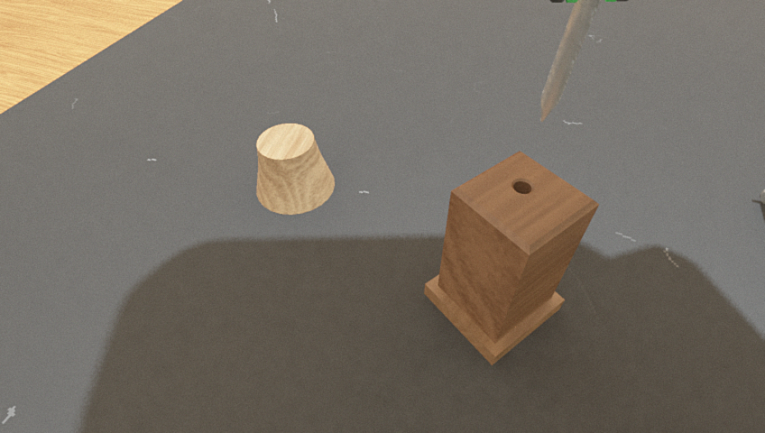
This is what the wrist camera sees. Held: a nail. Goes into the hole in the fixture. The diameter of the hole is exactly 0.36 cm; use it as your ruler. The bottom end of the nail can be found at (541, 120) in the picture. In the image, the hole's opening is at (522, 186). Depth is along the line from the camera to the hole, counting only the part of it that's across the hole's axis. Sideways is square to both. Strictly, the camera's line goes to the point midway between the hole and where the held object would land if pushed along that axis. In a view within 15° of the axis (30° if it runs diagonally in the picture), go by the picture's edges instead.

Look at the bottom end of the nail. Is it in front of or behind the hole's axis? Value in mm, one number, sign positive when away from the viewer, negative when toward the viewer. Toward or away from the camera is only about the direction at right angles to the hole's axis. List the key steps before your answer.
Leading end at (541, 120), hole at (522, 186)
Gap along the axis ≈ 10.9 mm
Pushed straight in, it lands at (528, 164)
Its miss has a component of 22.5 px away from the viewer
Scale that way ≈ 3.29 px/mm
Offset = 22.5 / 3.29 = 6.8 mm
=> 6.8
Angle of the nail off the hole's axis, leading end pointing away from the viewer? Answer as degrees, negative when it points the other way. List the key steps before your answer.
If it were straight, the nail would be seen about 56° from end-on
It's seen about 54° from end-on
Its top leans 56 - 54 = 2° toward the viewer, so its leading end points away from the viewer
=> 2
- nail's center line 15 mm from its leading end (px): (569, 47)
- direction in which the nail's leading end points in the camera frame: [-0.02, 0.62, 0.78]
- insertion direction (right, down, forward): [0.02, 0.66, 0.75]
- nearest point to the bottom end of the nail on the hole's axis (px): (536, 142)
